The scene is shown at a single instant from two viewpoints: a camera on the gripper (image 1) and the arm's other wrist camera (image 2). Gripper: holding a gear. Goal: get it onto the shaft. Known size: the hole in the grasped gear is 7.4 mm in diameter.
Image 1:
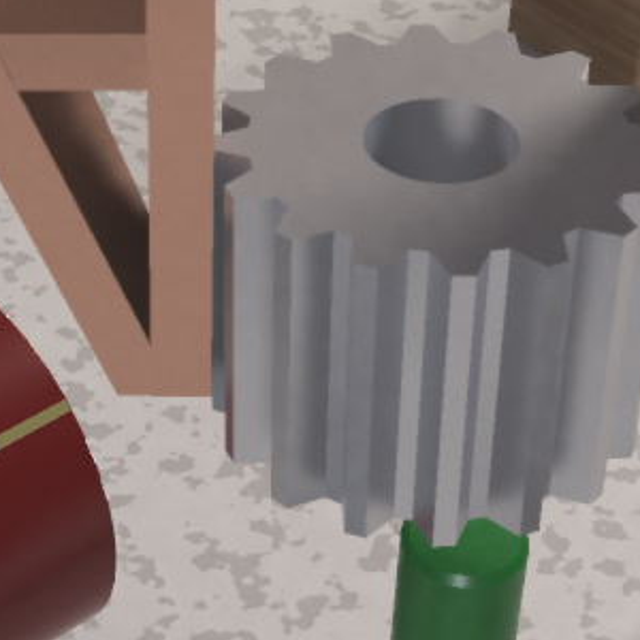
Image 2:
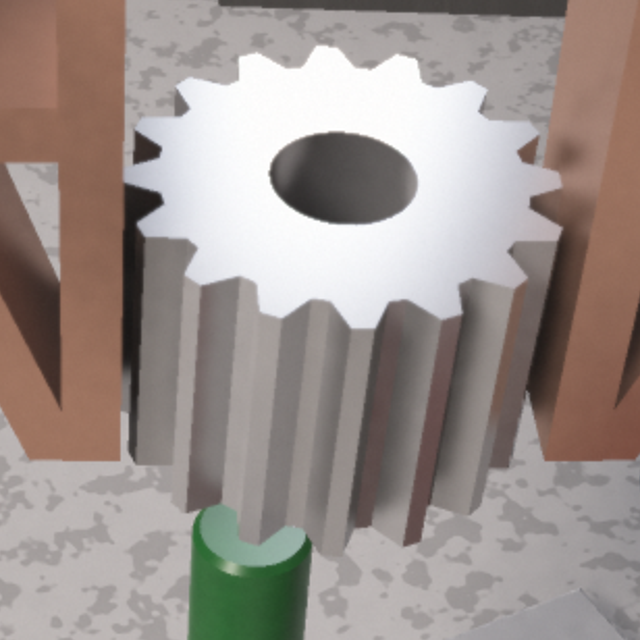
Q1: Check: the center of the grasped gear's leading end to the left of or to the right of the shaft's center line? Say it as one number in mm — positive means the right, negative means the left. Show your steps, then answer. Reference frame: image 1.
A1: Leading end at (423, 400), shaft at (465, 534)
Gap along the axis ≈ 9.7 mm
Pushed straight on, it lands at (411, 531)
Its miss has a component of 54.3 px to the left
Scale that way ≈ 18.64 px/mm
Offset = 54.3 / 18.64 = 2.9 mm
Answer: -2.9
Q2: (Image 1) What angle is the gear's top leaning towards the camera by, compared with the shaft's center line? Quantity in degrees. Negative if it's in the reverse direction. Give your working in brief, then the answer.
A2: If it were straight, the gear would be seen about 47° from end-on
It's seen about 51° from end-on
Its top leans 51 - 47 = 4° further from the camera, so its leading end points nearer to the camera
Answer: -4
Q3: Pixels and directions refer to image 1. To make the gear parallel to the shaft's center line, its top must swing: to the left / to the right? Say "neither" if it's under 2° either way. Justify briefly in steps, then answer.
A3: Leading end at (423, 400)
10 mm back along its center line: (434, 241)
If it were straight, that would be at (438, 249)
The difference has a component of 5.1 px to the left
At about 20.78 px/mm, that's 5.1 / 20.78 = 0.2 mm
Its top leans asin(0.2 / 10) = 1° that way, so its leading end points to the right
Answer: neither
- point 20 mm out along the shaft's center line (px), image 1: (499, 246)
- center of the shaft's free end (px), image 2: (253, 528)
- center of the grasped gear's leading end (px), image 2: (315, 404)
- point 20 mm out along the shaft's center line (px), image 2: (271, 250)
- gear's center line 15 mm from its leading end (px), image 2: (341, 190)
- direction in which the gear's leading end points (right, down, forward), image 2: [-0.01, 0.72, 0.70]
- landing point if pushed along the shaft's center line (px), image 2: (304, 531)
